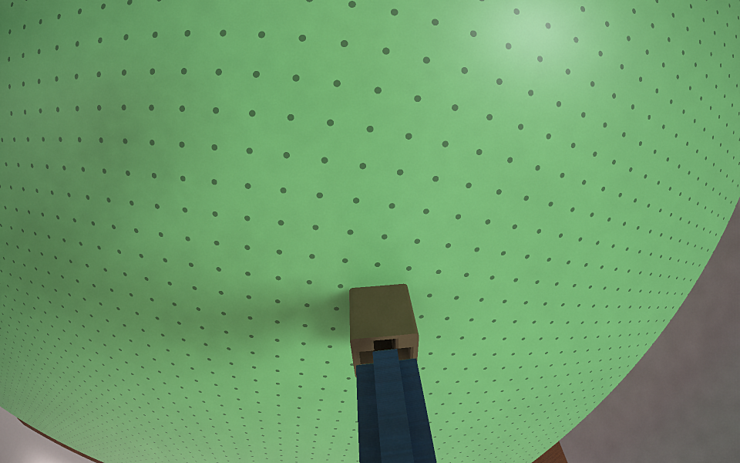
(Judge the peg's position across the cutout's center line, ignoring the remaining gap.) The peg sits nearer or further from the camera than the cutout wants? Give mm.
Nearer, 15 mm.
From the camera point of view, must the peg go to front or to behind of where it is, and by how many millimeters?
To behind, 15 mm
